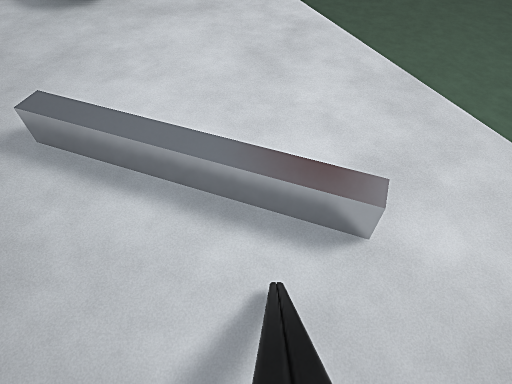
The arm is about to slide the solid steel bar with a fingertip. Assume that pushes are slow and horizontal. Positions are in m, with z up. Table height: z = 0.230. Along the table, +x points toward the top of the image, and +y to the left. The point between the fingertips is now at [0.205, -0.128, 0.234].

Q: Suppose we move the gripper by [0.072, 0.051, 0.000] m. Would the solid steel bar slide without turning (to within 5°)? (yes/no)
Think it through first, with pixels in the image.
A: The push goes from [276, 286] to [181, 163].
In the image, it goes mostly up.
The center of mass is at [187, 157]. Projected to the push's height, it's at [190, 168].
The push's line passes through the center of mass.
Pushing up, through the center of mass, slides it with almost no turn.
Answer: yes
